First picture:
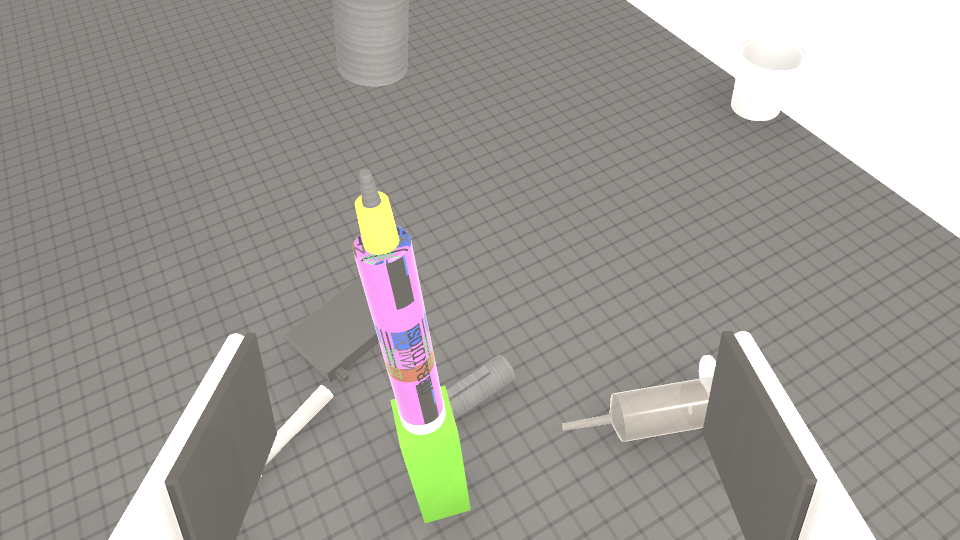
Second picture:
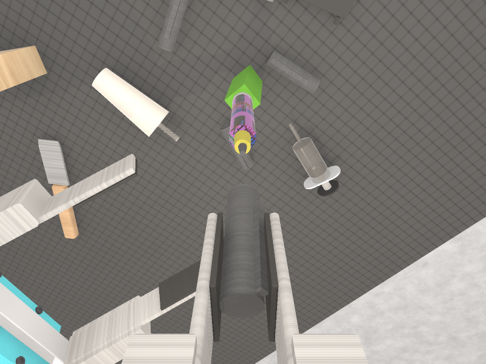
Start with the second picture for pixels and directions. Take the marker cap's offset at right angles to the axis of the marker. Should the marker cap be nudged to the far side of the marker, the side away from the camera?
No
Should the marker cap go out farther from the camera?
No
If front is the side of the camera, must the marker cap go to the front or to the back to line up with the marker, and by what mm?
To the front, 7.7 mm.
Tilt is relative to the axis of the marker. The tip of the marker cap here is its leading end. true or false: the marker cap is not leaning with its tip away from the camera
true
